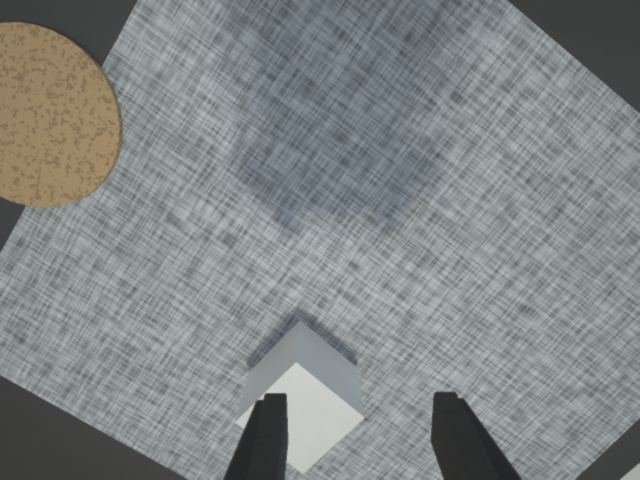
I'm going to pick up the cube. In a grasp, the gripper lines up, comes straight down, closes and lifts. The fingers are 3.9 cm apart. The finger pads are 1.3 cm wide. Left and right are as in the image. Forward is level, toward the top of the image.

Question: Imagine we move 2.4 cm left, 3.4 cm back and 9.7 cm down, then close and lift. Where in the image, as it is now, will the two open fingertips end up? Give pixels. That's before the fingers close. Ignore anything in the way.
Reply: (255, 350) and (332, 350)

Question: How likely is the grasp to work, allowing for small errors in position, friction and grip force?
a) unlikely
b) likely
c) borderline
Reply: a
